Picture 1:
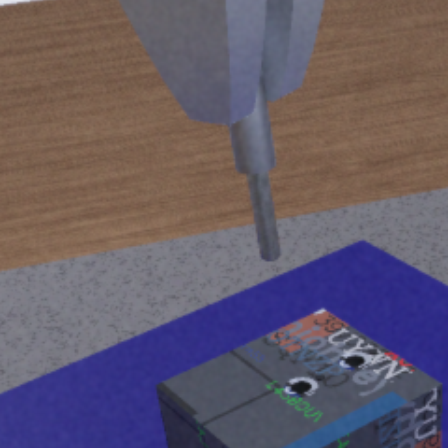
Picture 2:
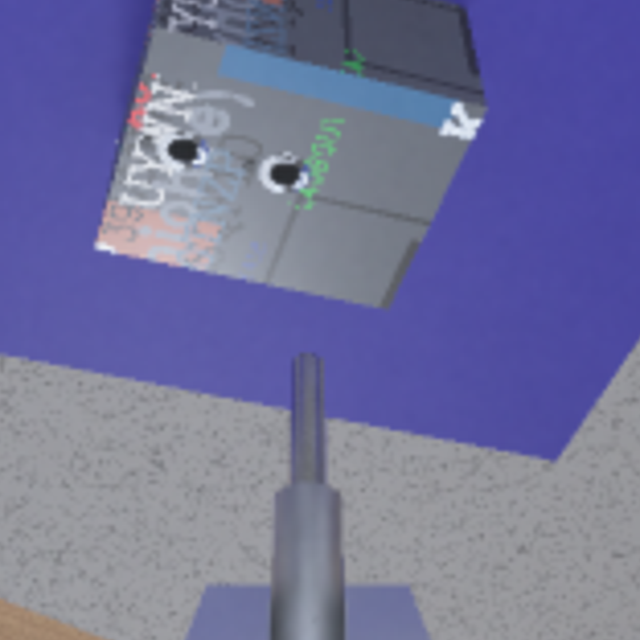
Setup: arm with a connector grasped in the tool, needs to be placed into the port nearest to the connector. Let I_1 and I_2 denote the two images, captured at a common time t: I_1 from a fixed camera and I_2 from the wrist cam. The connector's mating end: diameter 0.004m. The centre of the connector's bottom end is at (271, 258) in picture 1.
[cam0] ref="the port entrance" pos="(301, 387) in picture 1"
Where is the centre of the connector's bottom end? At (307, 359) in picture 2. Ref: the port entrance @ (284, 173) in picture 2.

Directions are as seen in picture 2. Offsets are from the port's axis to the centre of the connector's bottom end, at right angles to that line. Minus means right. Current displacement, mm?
-3.2 mm
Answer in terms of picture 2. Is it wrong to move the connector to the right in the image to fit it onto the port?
Yes
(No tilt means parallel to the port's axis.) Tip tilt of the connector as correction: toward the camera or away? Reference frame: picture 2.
As correction, the tip should be tilted 4.4° away from the camera.
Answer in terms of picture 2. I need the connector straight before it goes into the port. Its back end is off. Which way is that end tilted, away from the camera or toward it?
Away from the camera.
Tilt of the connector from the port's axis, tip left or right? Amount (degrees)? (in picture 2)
0.0°
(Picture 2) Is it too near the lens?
No
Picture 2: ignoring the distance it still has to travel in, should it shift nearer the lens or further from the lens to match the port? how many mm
nearer the lens, 1.9 mm
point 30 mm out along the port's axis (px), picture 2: (280, 339)
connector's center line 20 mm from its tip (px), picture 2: (307, 518)
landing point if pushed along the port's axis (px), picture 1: (284, 392)
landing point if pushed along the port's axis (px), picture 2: (307, 184)
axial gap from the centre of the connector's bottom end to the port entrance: 31.4 mm
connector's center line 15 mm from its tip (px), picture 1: (258, 182)
